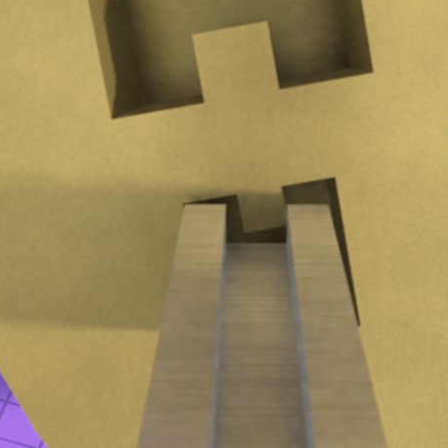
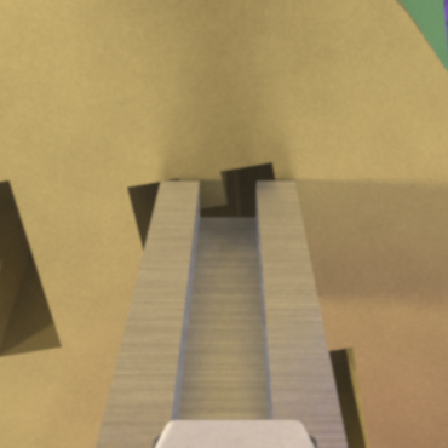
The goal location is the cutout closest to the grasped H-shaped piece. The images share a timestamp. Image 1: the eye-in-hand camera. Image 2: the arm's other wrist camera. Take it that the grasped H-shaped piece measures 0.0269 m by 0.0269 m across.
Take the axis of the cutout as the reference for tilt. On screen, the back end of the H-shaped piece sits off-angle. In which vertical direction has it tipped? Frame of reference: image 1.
Down

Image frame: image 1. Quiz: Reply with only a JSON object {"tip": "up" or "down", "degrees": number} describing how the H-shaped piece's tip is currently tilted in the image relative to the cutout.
{"tip": "up", "degrees": 9}

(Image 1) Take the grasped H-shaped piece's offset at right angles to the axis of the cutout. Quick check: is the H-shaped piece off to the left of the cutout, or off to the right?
It's off to the left.

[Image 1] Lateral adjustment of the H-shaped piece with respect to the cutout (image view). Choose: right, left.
Right

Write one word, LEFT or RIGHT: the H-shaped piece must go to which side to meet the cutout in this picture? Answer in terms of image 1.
RIGHT

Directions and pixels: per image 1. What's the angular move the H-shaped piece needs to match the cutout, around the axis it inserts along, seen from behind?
10 degrees counterclockwise
